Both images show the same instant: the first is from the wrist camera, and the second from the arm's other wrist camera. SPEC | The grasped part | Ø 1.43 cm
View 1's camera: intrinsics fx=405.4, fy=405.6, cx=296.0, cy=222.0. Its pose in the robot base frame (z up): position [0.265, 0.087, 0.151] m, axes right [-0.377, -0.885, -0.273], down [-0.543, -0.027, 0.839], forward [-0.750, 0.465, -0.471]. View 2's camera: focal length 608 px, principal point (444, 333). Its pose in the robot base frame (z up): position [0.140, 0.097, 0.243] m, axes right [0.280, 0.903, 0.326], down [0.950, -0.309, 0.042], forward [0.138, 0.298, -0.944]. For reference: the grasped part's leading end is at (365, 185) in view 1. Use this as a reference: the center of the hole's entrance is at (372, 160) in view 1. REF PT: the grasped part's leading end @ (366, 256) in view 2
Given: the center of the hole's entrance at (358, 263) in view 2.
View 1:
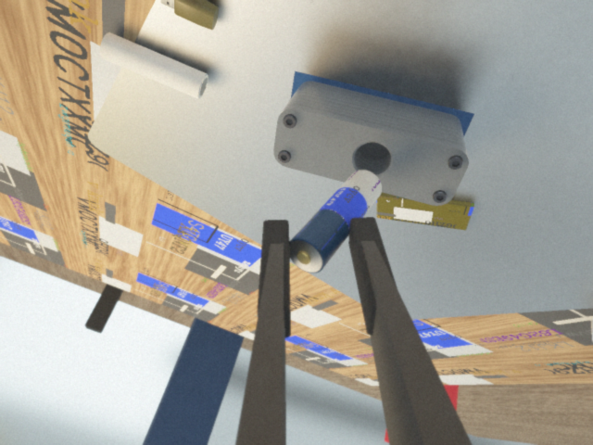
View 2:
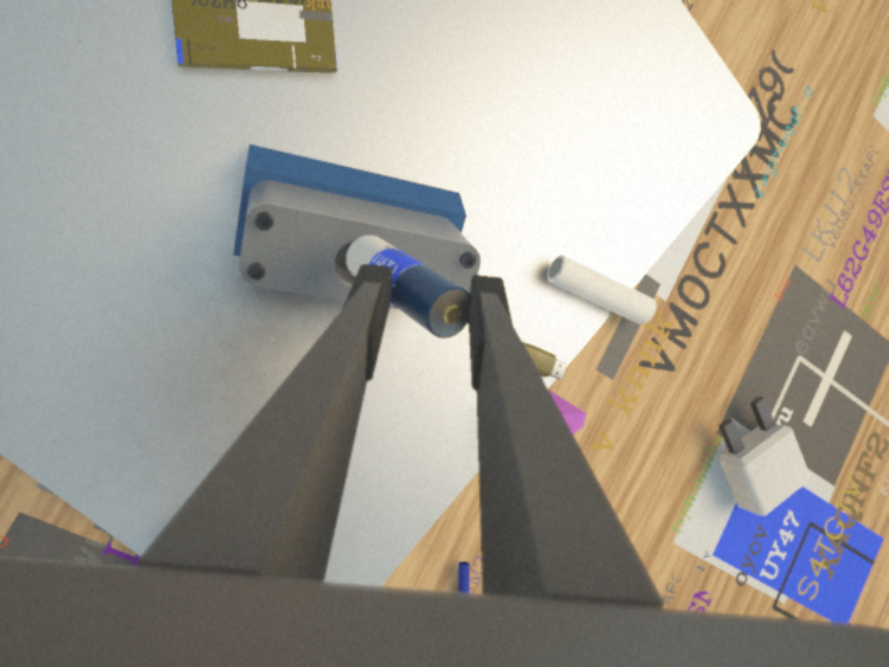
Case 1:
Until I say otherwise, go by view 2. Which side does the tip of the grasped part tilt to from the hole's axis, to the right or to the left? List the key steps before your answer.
Tip at (366, 256)
50 mm back along its center line: (450, 313)
If it were straight, that would be at (393, 321)
The difference has a component of 57.3 px to the right
At about 3.98 px/mm, that's 57.3 / 3.98 = 14.4 mm
Its back end leans asin(14.4 / 50) = 17° that way, so its tip points to the left
Final answer: Left
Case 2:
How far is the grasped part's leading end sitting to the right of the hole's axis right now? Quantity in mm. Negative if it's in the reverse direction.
+3.4
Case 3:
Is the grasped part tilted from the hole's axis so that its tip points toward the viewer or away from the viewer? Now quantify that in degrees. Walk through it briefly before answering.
Tip at (366, 256)
50 mm back along its center line: (450, 313)
If it were straight, that would be at (393, 321)
The difference has a component of 18.0 px away from the viewer
At about 3.56 px/mm, that's 18.0 / 3.56 = 5.1 mm
Its back end leans asin(5.1 / 50) = 6° that way, so its tip points toward the viewer
Final answer: Toward, 6°
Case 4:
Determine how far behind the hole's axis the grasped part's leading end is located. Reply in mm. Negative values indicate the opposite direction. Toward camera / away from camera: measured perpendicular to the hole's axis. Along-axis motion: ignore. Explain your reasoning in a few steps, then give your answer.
View 2: tip at (366, 256), hole at (358, 263)
View 1: tip at (365, 185), hole at (372, 160)
Let g be the gap along the axis, d the offset away from view 2's camera, and s the offset to the right in view 2
s ≈ 3.4 mm
In view 2 it looks -1.2 mm out along the axis: 0.34 g + 0.94 d - 0.02 s = -1.2
In view 1 it looks 10.4 mm out along the axis: 0.47 g - 0.79 d + 0.39 s = 10.4
Solving: g = 10.7 mm, d = -5.1 mm
Final answer: -5.1
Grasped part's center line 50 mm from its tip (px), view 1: (304, 256)
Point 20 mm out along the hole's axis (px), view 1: (367, 184)
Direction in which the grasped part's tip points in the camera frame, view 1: [0.52, -0.53, 0.67]
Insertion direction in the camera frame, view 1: [0.23, -0.58, 0.78]
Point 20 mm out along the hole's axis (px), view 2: (366, 285)
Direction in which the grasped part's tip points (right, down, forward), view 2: [-0.53, -0.39, 0.76]
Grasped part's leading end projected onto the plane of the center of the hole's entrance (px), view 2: (362, 246)
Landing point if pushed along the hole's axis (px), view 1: (368, 172)
